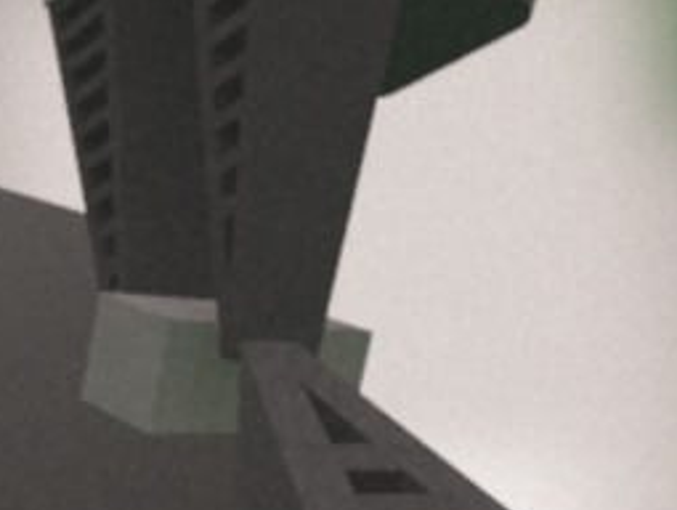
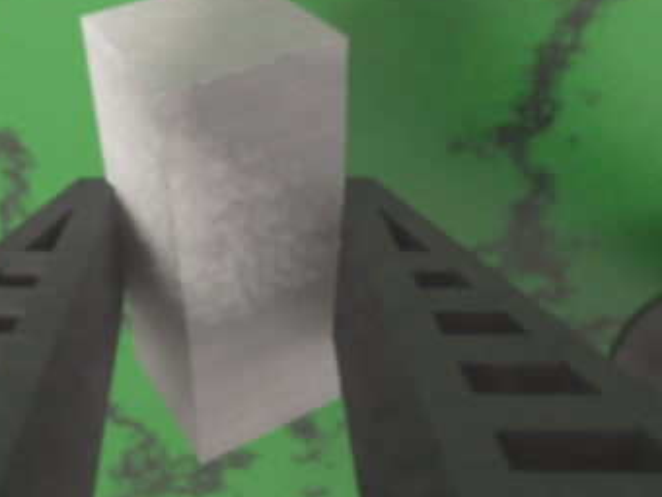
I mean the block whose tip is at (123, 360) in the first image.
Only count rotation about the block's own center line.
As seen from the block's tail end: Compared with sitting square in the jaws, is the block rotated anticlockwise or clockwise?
Anticlockwise

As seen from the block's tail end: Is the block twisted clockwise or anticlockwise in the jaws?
Anticlockwise

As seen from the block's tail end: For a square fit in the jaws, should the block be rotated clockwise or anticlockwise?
Clockwise

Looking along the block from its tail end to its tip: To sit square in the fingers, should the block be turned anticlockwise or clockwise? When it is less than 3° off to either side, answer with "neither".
Clockwise
